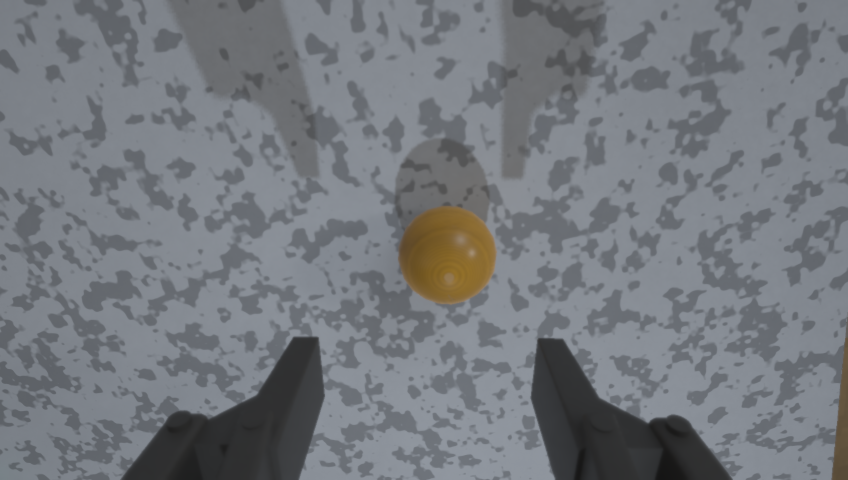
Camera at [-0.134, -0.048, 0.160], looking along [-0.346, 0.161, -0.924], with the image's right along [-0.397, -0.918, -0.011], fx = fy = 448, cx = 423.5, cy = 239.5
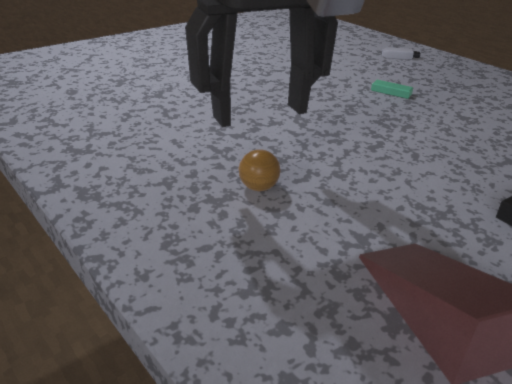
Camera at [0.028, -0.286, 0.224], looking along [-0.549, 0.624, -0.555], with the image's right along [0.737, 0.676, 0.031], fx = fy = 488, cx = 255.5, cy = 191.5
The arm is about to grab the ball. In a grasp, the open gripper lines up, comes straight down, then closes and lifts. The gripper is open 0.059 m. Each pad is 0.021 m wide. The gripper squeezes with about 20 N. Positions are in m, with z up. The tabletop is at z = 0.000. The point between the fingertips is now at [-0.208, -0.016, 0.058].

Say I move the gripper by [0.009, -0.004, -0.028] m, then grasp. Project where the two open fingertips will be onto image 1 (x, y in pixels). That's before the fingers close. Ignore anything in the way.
[337, 289] and [517, 290]

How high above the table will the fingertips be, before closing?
0.030 m

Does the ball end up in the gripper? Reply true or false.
false

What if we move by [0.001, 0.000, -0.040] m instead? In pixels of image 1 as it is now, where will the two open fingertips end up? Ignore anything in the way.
[344, 293] and [508, 294]
